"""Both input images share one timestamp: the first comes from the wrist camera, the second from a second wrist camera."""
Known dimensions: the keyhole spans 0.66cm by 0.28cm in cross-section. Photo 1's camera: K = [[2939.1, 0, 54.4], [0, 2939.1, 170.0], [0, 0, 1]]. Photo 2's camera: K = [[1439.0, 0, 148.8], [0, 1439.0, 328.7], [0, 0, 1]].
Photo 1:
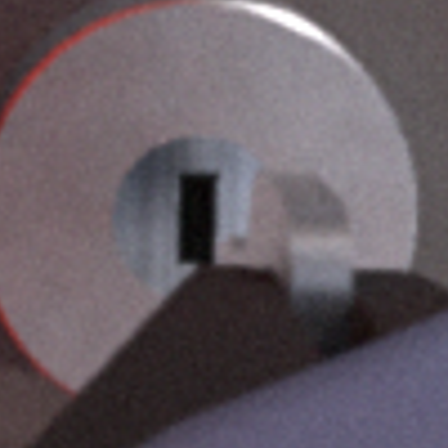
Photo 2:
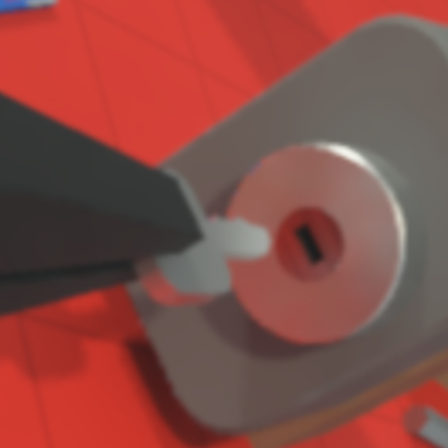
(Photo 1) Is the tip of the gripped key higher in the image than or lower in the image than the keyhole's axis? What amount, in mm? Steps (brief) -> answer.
Tip at [233, 255], keyhole at [197, 218]
Gap along the axis ≈ 17.0 mm
Pushed straight in, it lands at [211, 203]
Its miss has a component of 14.9 px toward the top of the picture
Scale that way ≈ 13.82 px/mm
Offset = 14.9 / 13.82 = 1.1 mm
Final answer: 1.1 mm higher
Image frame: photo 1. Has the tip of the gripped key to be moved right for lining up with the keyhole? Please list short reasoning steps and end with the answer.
Tip at [233, 255], keyhole at [197, 218]
Gap along the axis ≈ 17.0 mm
Pushed straight in, it lands at [211, 203]
Its miss has a component of 14.2 px right
Scale that way ≈ 14.07 px/mm
Offset = 14.2 / 14.07 = 1.0 mm
Final answer: No
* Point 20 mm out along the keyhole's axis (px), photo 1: [221, 281]
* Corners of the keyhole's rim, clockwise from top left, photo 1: [179, 172], [218, 172], [215, 264], [175, 263]
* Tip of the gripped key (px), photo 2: [261, 237]
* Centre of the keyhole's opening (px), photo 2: [309, 244]
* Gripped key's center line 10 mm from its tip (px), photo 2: [230, 237]
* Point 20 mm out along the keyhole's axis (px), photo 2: [250, 248]
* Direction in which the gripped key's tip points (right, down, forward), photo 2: [0.51, -0.04, 0.86]
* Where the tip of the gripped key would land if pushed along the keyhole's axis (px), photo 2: [311, 235]
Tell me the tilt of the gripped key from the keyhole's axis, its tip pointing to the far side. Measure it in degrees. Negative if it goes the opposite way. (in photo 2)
1
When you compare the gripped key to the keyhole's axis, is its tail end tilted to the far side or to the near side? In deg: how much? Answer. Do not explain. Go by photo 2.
1° to the near side
